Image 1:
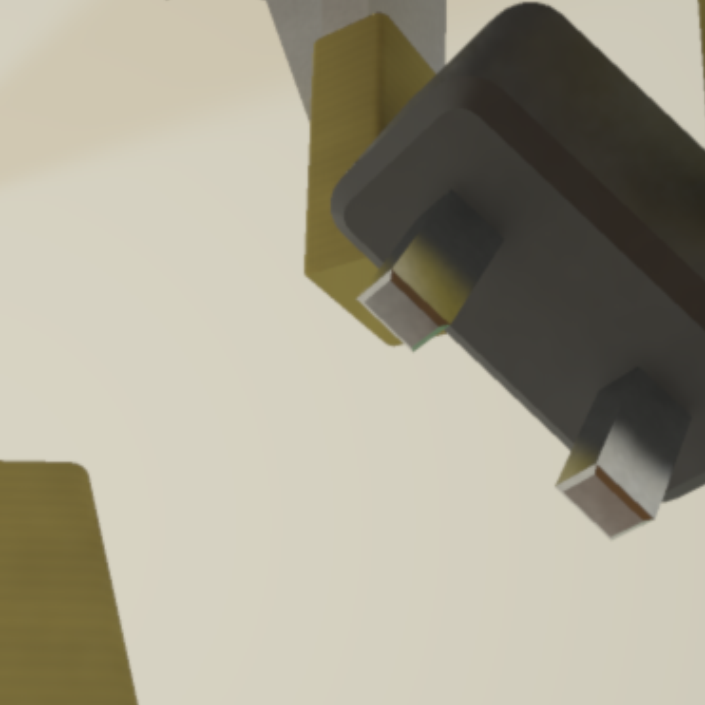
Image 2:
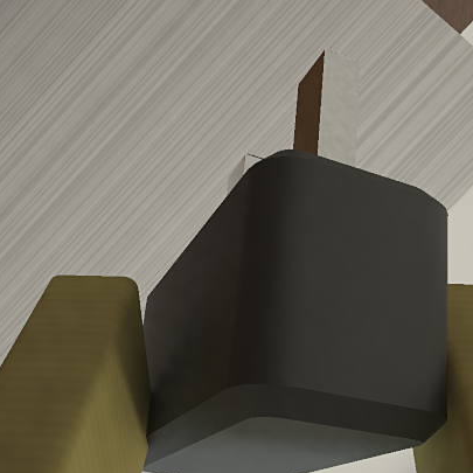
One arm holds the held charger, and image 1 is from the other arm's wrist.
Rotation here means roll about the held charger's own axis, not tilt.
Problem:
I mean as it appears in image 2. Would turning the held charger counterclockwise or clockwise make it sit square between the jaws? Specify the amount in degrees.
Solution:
25° counterclockwise
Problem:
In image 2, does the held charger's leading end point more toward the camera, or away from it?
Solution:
Away
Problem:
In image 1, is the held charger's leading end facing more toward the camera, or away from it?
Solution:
Toward
